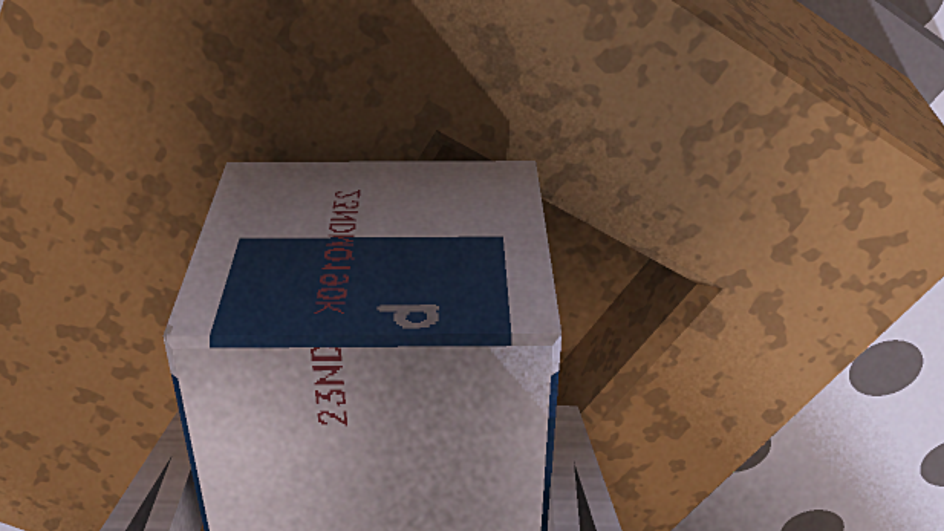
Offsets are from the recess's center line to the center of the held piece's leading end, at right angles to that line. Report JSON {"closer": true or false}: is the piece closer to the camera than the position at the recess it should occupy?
{"closer": true}

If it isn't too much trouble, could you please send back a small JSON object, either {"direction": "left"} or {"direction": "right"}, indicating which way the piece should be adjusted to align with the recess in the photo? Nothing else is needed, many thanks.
{"direction": "right"}

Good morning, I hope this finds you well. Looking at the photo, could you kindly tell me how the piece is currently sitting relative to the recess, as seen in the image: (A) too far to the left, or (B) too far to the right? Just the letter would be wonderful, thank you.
A

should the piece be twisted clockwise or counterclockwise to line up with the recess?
clockwise

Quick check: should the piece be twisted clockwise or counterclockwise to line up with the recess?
clockwise

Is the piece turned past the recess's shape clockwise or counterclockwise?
counterclockwise

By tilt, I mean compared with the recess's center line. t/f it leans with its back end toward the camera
true

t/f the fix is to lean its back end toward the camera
false

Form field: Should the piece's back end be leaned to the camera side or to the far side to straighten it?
The back end should be leaned 3° to the far side.
